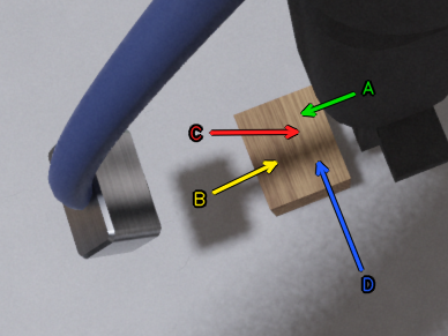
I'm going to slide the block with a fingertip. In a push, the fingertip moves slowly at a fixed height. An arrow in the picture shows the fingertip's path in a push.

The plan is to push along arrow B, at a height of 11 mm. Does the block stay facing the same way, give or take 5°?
Yes.
